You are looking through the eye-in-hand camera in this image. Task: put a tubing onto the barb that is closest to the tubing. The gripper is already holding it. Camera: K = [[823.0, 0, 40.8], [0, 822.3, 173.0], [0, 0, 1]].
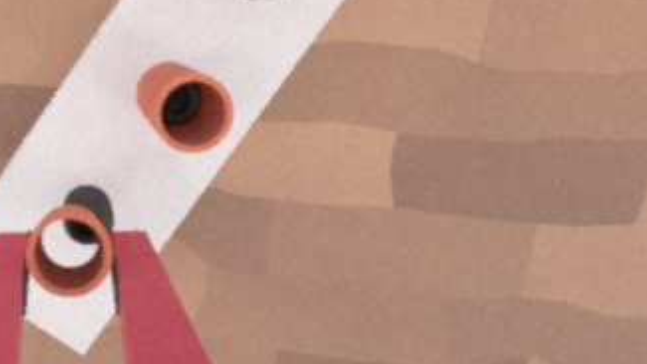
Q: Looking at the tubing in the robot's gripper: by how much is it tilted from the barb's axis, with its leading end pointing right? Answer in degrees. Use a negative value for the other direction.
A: 1

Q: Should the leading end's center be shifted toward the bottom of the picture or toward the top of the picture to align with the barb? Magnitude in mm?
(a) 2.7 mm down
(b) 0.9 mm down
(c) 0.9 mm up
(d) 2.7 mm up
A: d

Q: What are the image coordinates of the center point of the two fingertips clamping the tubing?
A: (69, 239)

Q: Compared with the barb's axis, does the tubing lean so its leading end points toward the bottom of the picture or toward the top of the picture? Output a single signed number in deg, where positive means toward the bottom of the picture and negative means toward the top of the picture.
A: 12

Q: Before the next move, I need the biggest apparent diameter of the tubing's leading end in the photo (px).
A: 68 px

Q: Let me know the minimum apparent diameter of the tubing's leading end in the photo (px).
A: 68 px

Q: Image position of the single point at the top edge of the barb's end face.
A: (89, 204)

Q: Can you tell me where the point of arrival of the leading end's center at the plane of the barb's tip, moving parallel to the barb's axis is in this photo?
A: (70, 236)

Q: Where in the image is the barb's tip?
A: (89, 224)

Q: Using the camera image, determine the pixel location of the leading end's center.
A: (70, 238)

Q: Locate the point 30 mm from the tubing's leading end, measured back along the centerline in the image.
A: (69, 249)

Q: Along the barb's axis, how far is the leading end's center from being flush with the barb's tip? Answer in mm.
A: Hard to tell when looking along the axis: roughly 0 to 9 mm. A side view would settle it.

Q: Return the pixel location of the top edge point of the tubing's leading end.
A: (70, 204)
